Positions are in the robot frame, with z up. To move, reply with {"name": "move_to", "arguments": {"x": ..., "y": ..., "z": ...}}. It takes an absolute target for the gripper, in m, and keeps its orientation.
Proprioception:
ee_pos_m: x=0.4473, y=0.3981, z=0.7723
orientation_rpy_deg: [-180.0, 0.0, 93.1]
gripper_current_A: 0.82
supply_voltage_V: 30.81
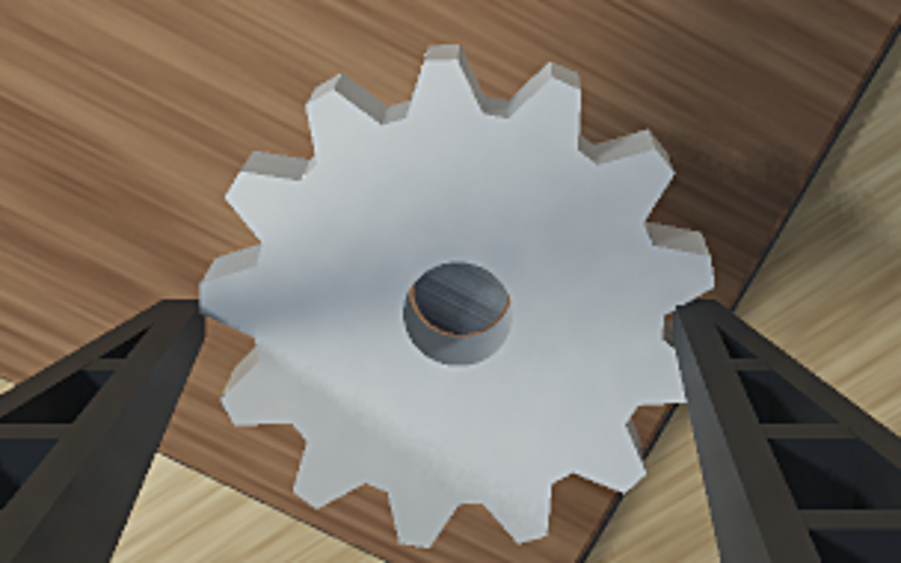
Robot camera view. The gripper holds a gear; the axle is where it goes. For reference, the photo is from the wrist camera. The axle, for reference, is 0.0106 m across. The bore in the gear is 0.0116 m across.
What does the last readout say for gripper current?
0.82 A
